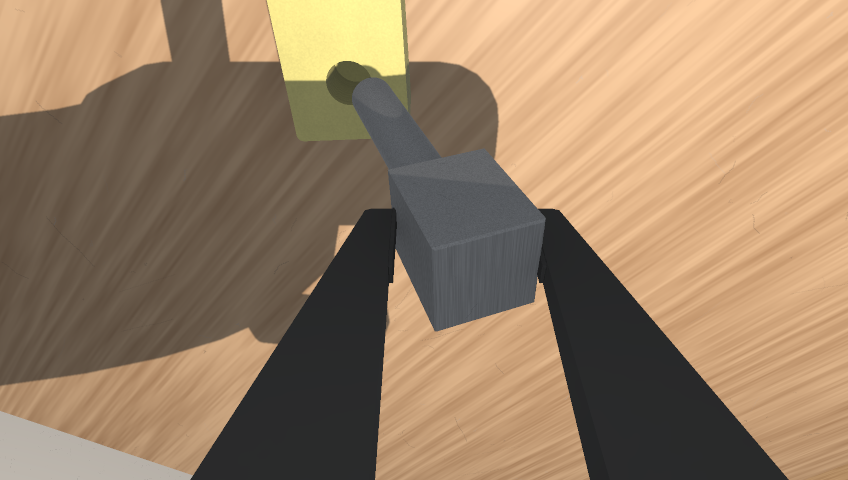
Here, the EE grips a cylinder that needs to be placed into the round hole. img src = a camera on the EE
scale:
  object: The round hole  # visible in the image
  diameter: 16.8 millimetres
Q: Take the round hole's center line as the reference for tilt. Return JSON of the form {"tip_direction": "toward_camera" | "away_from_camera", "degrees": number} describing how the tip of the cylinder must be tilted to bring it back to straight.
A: {"tip_direction": "toward_camera", "degrees": 6}
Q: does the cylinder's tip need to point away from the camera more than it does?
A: no
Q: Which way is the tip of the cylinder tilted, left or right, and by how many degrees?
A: Left, 18 degrees
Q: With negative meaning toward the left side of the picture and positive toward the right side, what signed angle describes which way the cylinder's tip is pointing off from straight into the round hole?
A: -18°
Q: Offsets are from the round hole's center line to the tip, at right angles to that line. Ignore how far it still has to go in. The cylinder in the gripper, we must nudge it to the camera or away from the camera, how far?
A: Away from the camera, 5 mm.
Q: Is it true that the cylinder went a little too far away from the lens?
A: No
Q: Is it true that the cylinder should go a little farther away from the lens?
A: Yes
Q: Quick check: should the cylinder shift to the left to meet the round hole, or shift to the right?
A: It should shift to the left.
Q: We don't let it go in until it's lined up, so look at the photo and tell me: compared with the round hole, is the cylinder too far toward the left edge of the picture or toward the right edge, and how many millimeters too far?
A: Toward the right edge, 8 mm
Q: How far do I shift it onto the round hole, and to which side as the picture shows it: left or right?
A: 8 mm to the left
